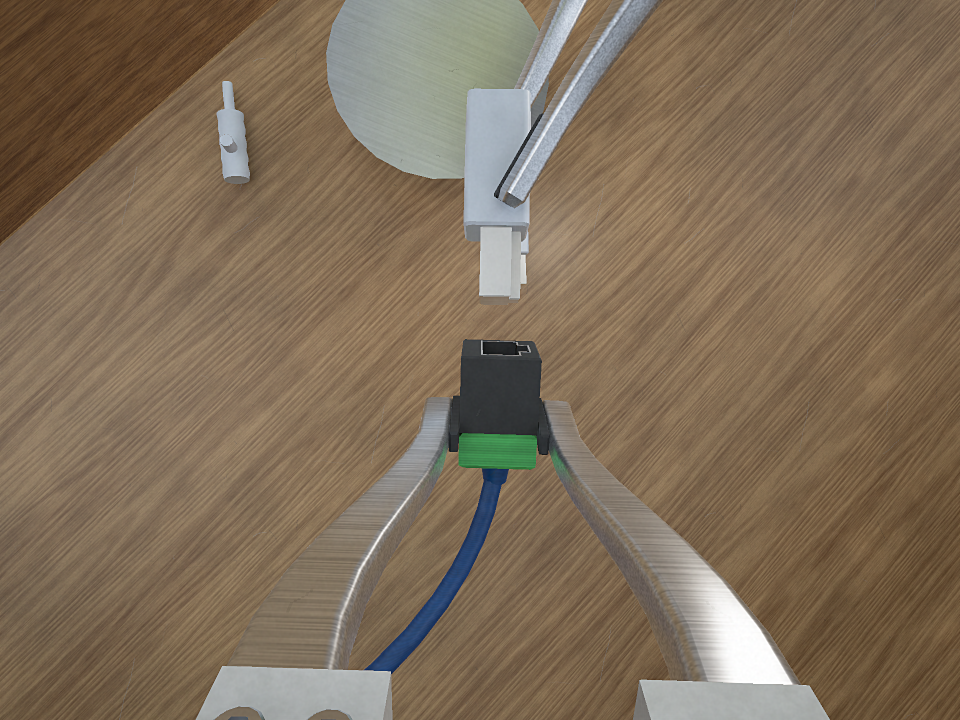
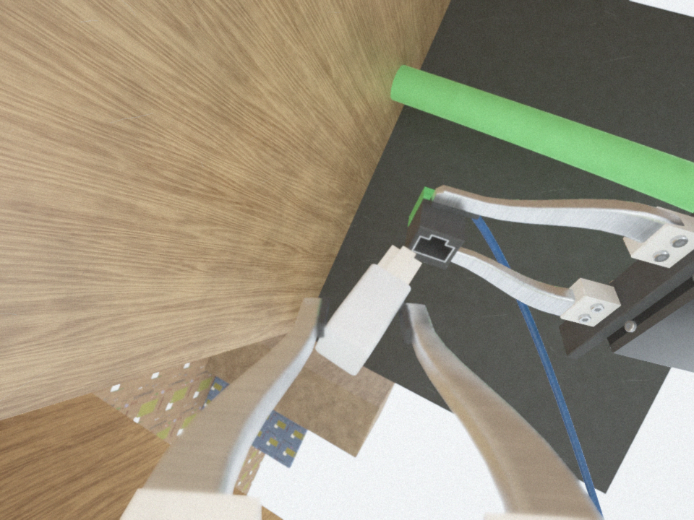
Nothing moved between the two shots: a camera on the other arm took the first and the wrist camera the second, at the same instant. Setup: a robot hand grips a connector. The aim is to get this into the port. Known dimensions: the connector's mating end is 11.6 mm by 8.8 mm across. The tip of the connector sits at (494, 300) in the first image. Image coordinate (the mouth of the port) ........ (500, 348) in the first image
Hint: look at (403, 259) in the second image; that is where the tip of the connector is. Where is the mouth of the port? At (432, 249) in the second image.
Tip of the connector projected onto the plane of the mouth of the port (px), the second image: (406, 243)
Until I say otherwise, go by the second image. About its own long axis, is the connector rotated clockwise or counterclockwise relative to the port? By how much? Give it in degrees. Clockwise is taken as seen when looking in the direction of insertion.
Clockwise, 1°
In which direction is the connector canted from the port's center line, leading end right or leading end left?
Right
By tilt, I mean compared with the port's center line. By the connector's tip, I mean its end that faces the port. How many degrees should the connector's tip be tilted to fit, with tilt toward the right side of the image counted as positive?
-17°
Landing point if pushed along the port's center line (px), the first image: (493, 338)
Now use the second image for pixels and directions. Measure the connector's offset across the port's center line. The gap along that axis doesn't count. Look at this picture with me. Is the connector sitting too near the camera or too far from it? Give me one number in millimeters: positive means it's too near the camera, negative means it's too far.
+1.6 mm
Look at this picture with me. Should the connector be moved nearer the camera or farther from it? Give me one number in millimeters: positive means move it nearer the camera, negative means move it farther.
-1.6 mm
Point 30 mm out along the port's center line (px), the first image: (506, 199)
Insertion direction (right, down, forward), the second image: [0.20, -0.71, 0.68]
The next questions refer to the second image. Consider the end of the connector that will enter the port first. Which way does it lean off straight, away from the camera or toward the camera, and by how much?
Away from the camera, 5°
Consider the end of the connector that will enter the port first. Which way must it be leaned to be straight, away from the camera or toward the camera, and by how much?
Toward the camera, 5°
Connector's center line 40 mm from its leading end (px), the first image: (497, 124)
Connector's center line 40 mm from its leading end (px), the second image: (348, 341)
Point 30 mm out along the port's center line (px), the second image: (427, 315)
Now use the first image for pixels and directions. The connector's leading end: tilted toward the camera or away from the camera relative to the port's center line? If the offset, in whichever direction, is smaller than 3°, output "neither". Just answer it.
Toward
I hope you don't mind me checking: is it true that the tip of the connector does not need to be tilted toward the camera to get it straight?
Yes
